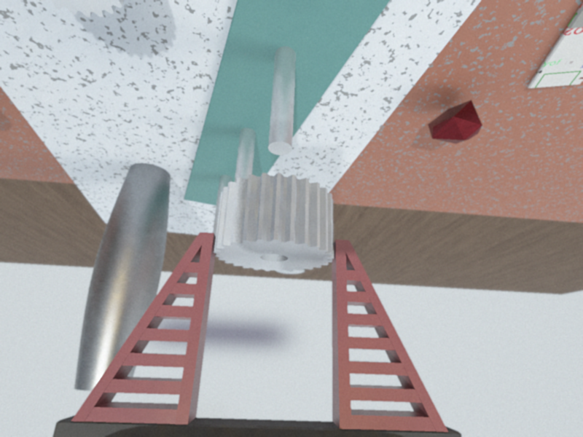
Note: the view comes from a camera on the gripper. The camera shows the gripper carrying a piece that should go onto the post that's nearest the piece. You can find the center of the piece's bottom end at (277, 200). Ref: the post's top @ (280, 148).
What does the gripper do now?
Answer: It's lined up and straight, so slide it straight on.
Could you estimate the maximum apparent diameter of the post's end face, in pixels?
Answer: 24
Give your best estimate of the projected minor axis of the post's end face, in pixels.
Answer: 13
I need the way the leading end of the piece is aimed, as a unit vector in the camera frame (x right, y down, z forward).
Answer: [0.03, -0.93, 0.37]
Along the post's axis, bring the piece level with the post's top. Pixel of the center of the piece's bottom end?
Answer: (280, 148)
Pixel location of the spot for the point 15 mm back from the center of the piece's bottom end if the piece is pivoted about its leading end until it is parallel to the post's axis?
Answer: (274, 240)
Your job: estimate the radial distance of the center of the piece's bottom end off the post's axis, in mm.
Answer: 0.0
